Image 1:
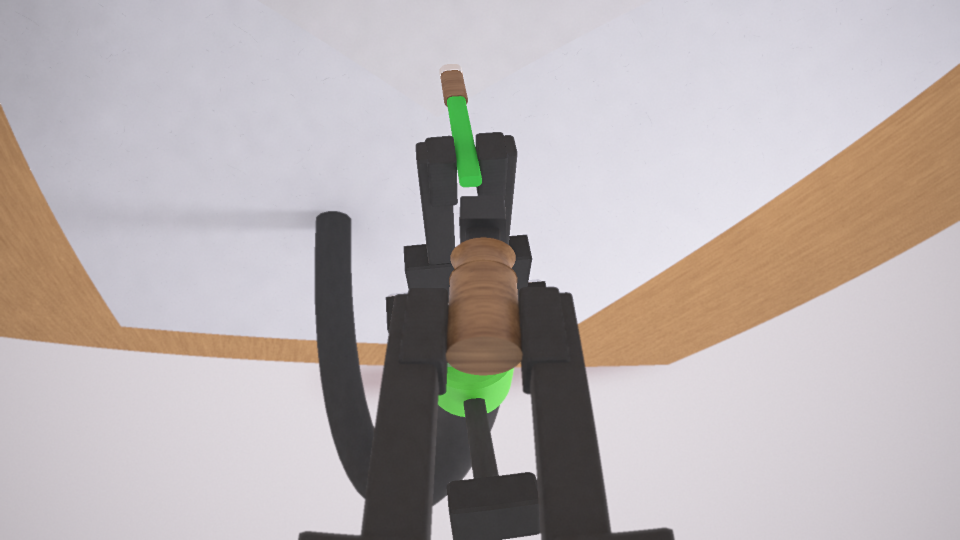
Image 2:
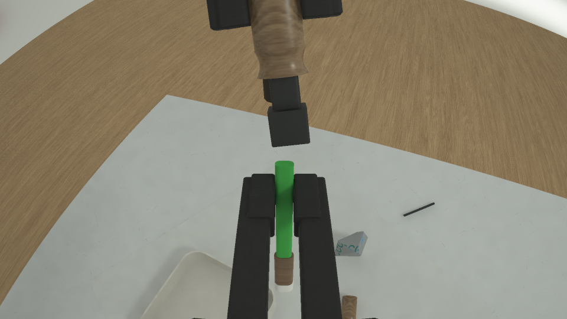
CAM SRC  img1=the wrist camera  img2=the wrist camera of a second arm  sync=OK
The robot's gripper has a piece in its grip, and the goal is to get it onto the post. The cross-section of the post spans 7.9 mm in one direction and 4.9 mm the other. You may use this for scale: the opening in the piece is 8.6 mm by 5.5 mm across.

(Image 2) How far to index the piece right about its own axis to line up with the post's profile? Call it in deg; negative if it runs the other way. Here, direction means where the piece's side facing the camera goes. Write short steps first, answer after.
Across its leading end, its midline runs from (272, 142) to (309, 138)
Matched to the post, that would run from (272, 142) to (309, 138)
So it's rolled about 0°
=> 0

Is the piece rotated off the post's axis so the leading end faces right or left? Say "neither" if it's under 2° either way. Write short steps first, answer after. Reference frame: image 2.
Leading end at (291, 140)
50 mm back along its center line: (275, 9)
If it were straight, that would be at (292, 8)
The difference has a component of 17.7 px left
At about 2.9 px/mm, that's 17.7 / 2.9 = 6.1 mm
Its rear end leans asin(6.1 / 50) = 7° that way, so its leading end points right
=> Right

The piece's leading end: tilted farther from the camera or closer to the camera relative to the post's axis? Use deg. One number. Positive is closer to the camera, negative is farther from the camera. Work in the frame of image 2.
8

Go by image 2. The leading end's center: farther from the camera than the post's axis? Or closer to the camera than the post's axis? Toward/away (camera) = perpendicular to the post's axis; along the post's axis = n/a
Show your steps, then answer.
Image 2: leading end at (291, 140), post at (284, 163)
Image 1: leading end at (482, 209), post at (470, 181)
Let g be the gap along the axis, d the offset away from image 2's camera, and s the offset to the right in image 2
s ≈ 2.5 mm
In image 2 it looks 8.9 mm out along the axis: 0.86 g + 0.52 d - 0.01 s = 8.9
In image 1 it looks 9.8 mm out along the axis: 0.64 g - 0.76 d + 0.1 s = 9.8
Solving: g = 11.9 mm, d = -2.5 mm
=> Closer
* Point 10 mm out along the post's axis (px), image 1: (474, 200)
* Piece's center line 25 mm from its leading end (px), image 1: (483, 257)
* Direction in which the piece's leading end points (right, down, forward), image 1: [0.00, -0.65, 0.76]
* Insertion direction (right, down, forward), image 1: [-0.13, -0.74, 0.66]
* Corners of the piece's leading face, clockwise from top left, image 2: (273, 138), (308, 134), (310, 143), (271, 147)
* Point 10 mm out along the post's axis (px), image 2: (284, 142)
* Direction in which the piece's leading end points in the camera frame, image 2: [0.12, 0.92, 0.37]
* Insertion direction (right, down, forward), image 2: [0.00, 0.86, 0.51]
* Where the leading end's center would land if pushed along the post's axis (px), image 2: (290, 167)
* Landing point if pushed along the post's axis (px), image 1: (478, 186)

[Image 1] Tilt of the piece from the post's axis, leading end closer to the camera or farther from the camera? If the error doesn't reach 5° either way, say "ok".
Farther

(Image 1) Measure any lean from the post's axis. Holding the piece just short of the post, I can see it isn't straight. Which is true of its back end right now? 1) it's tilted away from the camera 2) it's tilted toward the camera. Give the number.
2
